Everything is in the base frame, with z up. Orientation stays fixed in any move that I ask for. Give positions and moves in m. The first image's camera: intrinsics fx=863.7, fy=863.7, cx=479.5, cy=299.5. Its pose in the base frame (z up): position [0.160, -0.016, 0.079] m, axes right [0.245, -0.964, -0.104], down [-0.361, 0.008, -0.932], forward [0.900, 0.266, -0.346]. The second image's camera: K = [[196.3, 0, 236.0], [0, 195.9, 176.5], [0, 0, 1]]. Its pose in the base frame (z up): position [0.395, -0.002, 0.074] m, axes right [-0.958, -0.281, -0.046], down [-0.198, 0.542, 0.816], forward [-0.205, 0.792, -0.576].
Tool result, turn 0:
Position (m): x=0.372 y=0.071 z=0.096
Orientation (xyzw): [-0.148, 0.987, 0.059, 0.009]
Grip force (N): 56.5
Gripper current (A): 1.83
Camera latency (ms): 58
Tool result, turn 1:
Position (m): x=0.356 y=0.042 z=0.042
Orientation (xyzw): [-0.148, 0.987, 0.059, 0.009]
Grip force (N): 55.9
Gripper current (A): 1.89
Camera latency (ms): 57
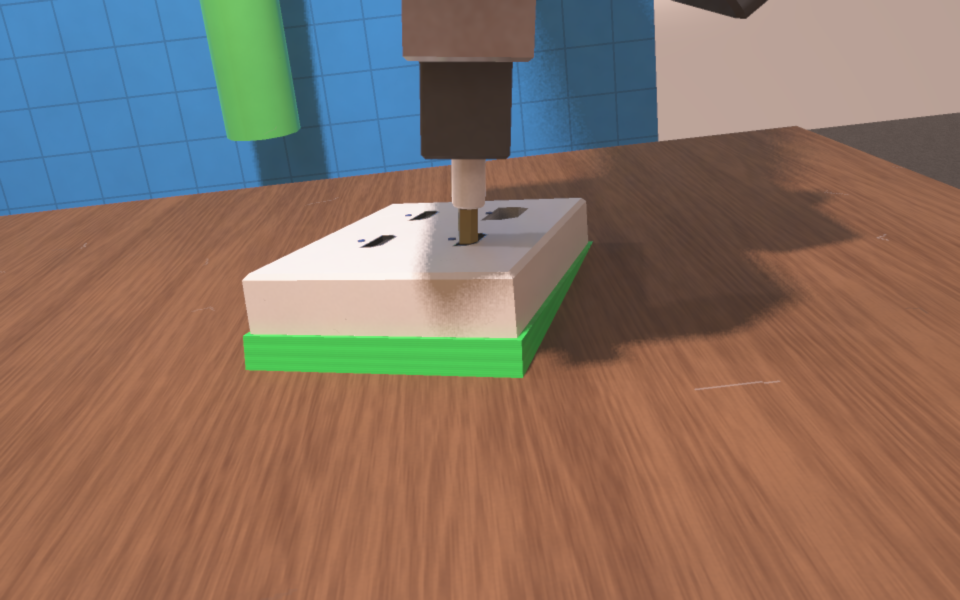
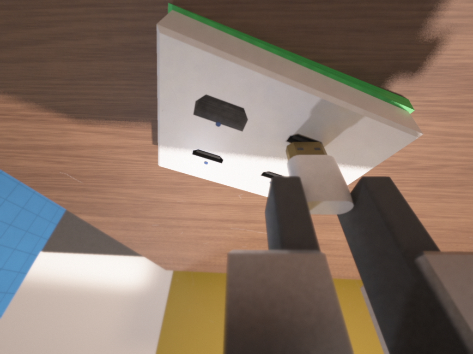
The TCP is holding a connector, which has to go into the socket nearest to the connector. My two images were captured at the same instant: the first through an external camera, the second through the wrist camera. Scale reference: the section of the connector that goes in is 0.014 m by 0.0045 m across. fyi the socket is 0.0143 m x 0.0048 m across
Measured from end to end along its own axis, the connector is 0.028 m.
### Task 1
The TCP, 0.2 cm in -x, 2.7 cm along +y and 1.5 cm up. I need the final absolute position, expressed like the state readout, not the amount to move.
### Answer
x=0.354 y=0.069 z=0.057
